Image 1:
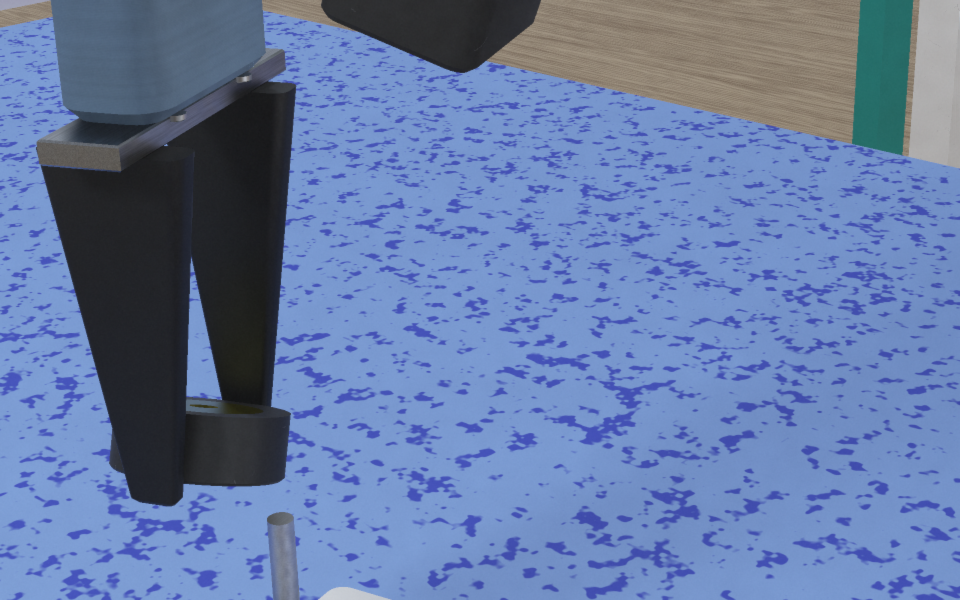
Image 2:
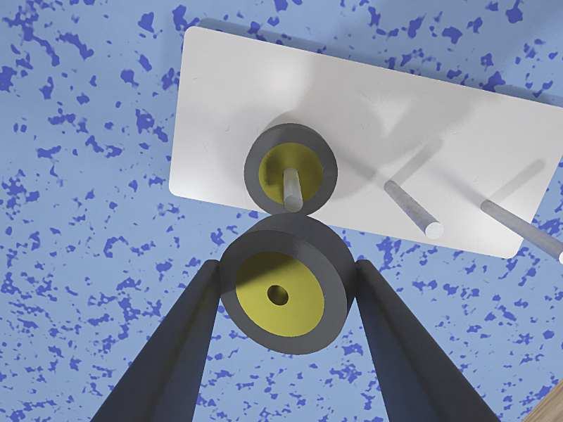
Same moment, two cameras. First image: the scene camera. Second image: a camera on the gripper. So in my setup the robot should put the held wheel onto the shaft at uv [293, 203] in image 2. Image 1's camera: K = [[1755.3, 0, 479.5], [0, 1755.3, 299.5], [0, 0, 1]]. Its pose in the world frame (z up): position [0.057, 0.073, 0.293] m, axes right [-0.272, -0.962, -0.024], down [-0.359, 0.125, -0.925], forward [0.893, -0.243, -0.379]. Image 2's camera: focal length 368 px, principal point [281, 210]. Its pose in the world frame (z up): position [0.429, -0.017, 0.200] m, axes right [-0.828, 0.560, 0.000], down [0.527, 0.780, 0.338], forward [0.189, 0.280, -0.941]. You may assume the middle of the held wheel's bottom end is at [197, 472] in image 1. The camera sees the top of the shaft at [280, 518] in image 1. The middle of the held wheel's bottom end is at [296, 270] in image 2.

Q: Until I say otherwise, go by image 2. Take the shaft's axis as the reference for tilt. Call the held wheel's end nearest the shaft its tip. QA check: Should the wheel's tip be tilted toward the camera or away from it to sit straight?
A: The tip should be tilted 2.2° toward the camera.

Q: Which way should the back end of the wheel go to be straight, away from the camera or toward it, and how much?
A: Away from the camera, 2.2 degrees.

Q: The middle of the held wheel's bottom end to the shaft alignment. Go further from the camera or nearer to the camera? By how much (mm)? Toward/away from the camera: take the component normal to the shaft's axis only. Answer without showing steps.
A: nearer, 21.9 mm

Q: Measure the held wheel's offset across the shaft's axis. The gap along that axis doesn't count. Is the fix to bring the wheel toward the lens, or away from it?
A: Toward the lens, 21.9 mm.

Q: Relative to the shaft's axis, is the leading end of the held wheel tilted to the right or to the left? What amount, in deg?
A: right, 21.9°
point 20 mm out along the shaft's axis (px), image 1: [274, 448]
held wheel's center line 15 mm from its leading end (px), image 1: [202, 414]
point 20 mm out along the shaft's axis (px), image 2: [295, 223]
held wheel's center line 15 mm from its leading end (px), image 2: [280, 292]
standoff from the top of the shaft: 10.4 mm
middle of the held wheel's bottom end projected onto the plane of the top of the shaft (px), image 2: [295, 257]
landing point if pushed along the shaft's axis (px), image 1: [200, 508]

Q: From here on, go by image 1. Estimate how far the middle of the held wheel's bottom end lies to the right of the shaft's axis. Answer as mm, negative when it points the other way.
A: -19.8

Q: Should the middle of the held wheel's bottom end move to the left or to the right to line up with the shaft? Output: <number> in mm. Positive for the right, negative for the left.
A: 19.8

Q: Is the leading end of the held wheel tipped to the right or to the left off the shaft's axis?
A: left

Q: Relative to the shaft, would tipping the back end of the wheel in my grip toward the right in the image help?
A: No
